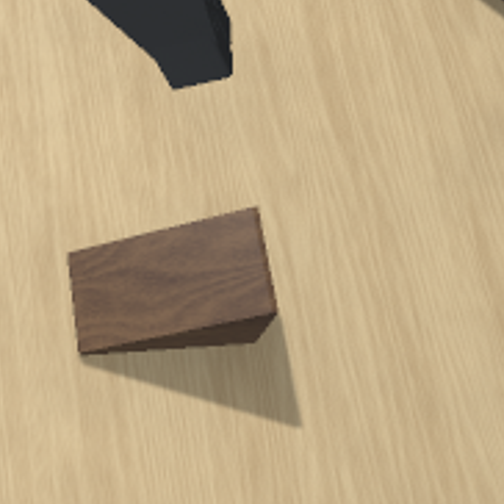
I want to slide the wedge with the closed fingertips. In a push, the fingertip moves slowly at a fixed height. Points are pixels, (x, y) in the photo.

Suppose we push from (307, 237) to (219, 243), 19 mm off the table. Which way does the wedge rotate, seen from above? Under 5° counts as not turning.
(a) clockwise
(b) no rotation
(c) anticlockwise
c
